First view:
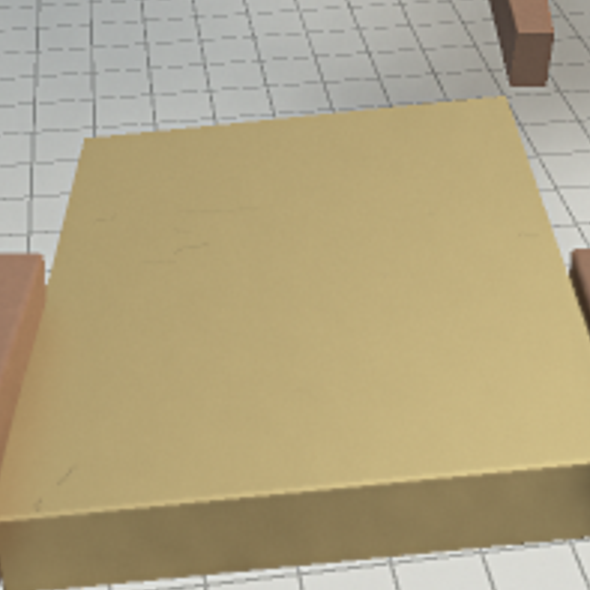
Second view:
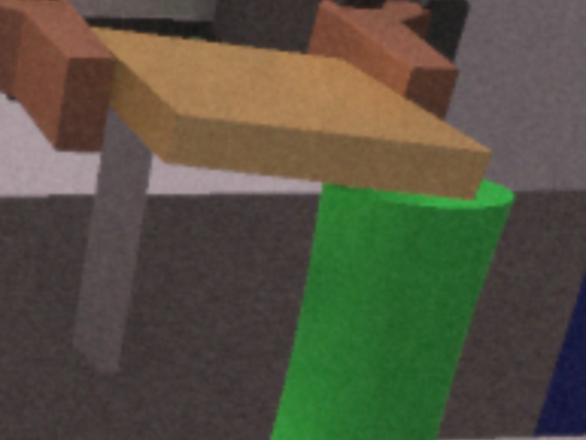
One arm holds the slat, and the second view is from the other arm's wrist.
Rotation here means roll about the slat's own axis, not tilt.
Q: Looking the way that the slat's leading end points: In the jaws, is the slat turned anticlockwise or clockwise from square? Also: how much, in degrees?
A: Anticlockwise, 5°
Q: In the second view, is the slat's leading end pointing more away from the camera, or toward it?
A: Toward
